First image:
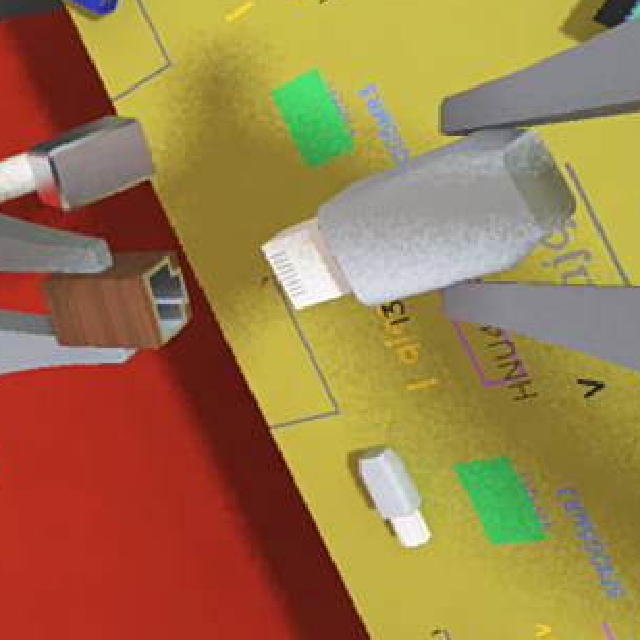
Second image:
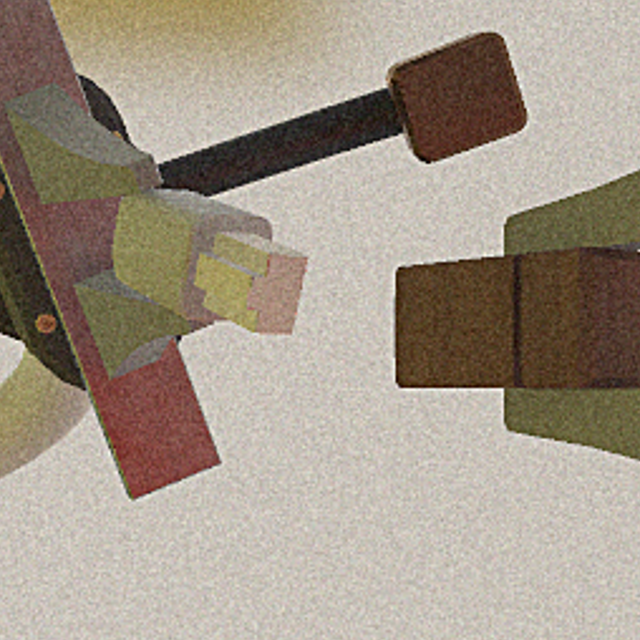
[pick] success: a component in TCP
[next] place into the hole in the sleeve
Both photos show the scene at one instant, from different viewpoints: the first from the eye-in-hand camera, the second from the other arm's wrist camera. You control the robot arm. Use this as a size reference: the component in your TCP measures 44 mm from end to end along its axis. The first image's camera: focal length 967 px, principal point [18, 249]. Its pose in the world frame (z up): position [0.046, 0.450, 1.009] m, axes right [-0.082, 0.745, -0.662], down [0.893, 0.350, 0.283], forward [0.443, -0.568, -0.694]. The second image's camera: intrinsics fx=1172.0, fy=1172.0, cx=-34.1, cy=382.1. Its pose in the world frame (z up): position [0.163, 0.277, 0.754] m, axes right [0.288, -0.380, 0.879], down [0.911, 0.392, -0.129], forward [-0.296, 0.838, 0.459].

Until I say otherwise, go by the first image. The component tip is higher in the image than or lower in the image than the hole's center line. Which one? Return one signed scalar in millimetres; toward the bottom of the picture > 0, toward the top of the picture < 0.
-5

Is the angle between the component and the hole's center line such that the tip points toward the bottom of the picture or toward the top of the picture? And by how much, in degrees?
Down, 13°

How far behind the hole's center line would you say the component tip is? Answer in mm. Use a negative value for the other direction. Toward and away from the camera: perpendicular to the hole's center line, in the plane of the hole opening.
-3

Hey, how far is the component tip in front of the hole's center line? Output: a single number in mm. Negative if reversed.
3

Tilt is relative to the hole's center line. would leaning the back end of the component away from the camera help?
yes

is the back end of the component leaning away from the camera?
no
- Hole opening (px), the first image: [166, 299]
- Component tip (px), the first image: [289, 269]
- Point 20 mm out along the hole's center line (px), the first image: [263, 299]
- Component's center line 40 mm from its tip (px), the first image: [512, 190]
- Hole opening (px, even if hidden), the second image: [432, 328]
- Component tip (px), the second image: [281, 294]
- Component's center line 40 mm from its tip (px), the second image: [152, 235]
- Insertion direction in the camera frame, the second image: [0.48, 0.00, -0.88]
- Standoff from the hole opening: 27 mm
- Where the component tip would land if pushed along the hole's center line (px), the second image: [438, 280]
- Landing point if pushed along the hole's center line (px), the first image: [154, 273]

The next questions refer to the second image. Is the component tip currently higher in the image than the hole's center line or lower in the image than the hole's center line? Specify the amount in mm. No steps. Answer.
Higher, 6 mm

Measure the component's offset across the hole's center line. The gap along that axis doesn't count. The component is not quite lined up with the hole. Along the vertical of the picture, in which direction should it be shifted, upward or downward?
Downward
